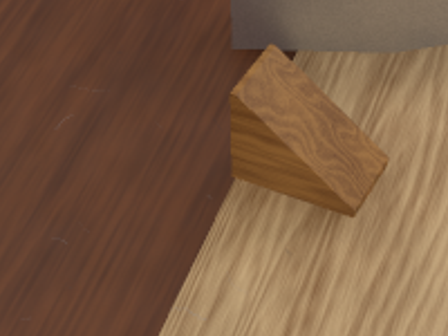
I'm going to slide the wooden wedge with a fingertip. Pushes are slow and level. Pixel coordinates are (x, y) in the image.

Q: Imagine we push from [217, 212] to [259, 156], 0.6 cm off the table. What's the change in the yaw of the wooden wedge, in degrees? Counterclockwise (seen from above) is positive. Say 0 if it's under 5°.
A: -24
